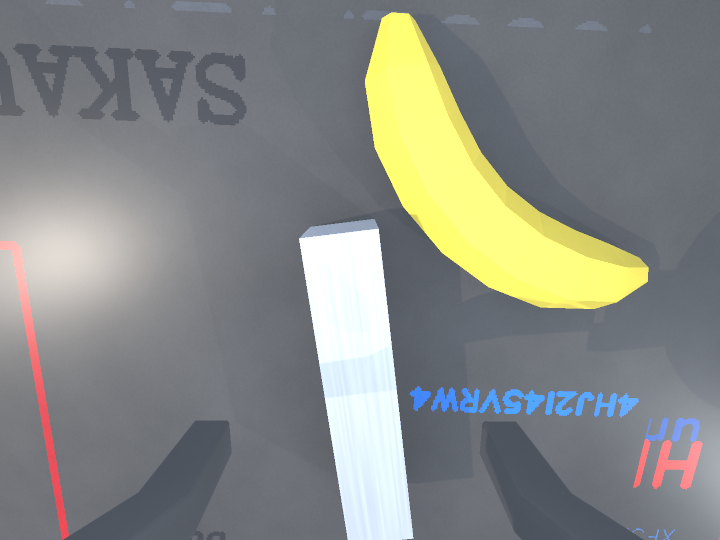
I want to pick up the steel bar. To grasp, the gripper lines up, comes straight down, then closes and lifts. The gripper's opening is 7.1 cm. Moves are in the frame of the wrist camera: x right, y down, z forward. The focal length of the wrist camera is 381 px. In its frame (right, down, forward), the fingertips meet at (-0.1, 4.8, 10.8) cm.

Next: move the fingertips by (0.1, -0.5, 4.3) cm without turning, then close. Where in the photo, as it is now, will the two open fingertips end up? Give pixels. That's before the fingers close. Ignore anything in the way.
(269, 376) and (449, 377)

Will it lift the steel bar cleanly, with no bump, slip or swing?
Yes.

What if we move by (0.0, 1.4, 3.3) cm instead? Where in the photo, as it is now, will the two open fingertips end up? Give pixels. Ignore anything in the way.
(260, 436) and (452, 437)

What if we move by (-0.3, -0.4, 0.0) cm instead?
(219, 425) and (470, 425)

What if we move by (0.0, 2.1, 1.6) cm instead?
(247, 480) and (465, 480)

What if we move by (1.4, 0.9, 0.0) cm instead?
(280, 471) and (530, 471)
